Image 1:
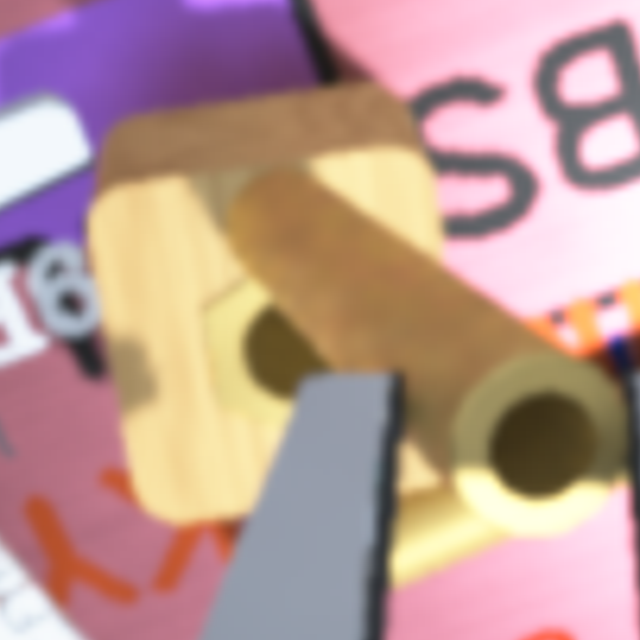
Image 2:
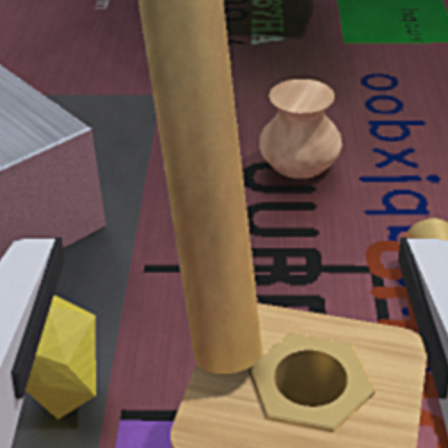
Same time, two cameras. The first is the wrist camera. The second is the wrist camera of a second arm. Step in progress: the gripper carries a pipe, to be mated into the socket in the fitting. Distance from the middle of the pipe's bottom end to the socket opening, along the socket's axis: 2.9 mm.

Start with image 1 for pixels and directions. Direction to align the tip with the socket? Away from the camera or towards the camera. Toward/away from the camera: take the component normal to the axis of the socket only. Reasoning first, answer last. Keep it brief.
Image 1: tip at (283, 226), socket at (300, 349)
Image 2: tip at (228, 352), socket at (310, 377)
Let g be the gap along the axis, d the offset away from image 1's camera, and s the offset to the right in image 1
s ≈ -0.2 mm
In image 1 it looks -15.0 mm out along the axis: 0.4 g + 0.92 d = -15.0
In image 2 it looks 3.9 mm out along the axis: 0.65 g - 0.12 d + 0.75 s = 3.9
Solving: g = 3.0 mm, d = -17.6 mm
=> Away

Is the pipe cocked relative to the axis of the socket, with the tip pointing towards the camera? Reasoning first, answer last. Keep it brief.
Tip at (283, 226)
50 mm back along its center line: (390, 317)
If it were straight, that would be at (306, 400)
The difference has a component of 65.9 px towards the camera
At about 9.53 px/mm, that's 65.9 / 9.53 = 6.9 mm
Its back end leans asin(6.9 / 50) = 8° that way, so its tip points away from the camera
=> No

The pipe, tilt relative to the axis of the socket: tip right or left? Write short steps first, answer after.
Tip at (283, 226)
50 mm back along its center line: (390, 317)
If it were straight, that would be at (306, 400)
The difference has a component of 94.2 px right
At about 10.41 px/mm, that's 94.2 / 10.41 = 9.0 mm
Its back end leans asin(9.0 / 50) = 10° that way, so its tip points left
=> Left
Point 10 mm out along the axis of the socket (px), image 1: (305, 381)
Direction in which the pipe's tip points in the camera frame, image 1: [-0.32, -0.21, 0.92]
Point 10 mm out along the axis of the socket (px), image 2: (312, 344)
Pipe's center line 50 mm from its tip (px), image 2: (198, 130)
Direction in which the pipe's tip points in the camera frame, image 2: [0.11, 0.89, 0.44]
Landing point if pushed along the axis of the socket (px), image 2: (228, 361)
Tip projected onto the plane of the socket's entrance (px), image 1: (282, 218)

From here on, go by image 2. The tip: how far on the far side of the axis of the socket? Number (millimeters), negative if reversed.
+3.9

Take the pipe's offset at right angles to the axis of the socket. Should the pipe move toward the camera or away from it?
toward

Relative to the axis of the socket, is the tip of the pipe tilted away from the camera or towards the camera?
Towards
